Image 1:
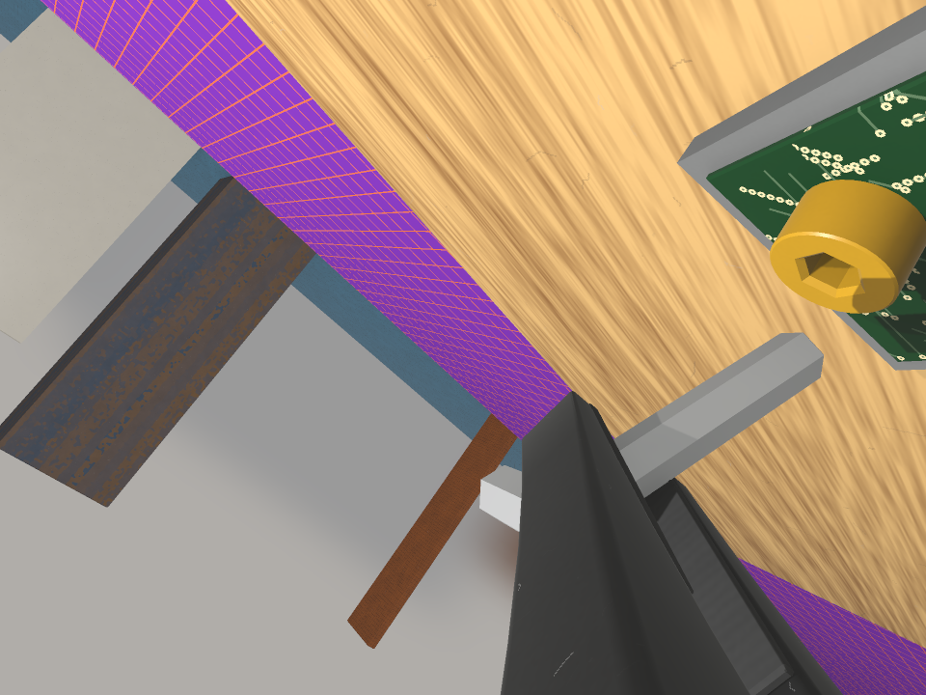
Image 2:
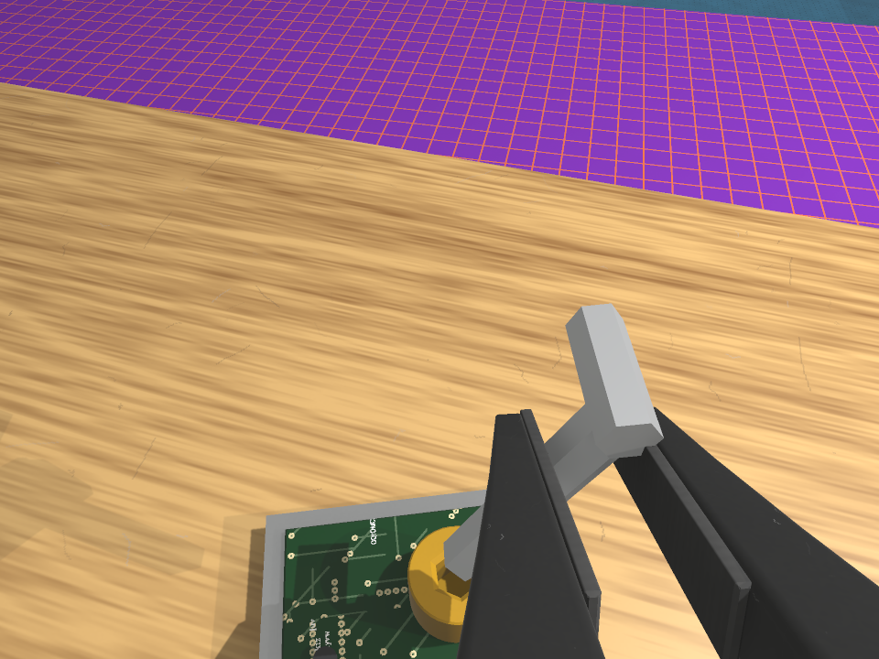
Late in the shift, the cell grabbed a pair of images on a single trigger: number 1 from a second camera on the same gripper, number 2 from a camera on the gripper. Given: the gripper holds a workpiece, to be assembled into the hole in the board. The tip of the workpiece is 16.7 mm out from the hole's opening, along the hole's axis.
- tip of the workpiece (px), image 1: [802, 353]
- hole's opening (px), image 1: [829, 275]
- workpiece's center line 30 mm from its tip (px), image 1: [658, 448]
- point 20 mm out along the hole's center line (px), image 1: [773, 370]
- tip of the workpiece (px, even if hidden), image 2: [461, 558]
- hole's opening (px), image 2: [457, 572]
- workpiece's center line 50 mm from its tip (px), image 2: [626, 408]
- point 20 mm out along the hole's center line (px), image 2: [459, 530]
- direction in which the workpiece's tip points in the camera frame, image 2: [-0.42, 0.63, 0.65]
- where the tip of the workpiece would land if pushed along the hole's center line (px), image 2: [459, 591]
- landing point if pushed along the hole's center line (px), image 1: [849, 272]

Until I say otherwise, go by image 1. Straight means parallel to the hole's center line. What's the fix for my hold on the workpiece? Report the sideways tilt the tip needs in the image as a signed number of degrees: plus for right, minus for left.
-20°

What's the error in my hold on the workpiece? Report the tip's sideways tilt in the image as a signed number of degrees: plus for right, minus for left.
20°

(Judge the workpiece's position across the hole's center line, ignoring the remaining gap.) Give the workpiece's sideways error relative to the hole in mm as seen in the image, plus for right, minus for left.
+2 mm

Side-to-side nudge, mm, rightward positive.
-2 mm

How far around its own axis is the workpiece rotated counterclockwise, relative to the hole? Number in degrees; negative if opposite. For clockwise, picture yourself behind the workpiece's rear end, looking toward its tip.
-4

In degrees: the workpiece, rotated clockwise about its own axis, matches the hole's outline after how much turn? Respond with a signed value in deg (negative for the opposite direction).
-4

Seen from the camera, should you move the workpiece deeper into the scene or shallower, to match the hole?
Deeper

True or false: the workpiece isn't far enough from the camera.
True

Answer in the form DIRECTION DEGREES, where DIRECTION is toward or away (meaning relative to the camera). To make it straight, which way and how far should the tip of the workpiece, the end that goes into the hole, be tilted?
toward 16

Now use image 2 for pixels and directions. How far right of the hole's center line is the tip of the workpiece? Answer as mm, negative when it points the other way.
1

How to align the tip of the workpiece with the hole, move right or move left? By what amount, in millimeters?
left, 1 mm
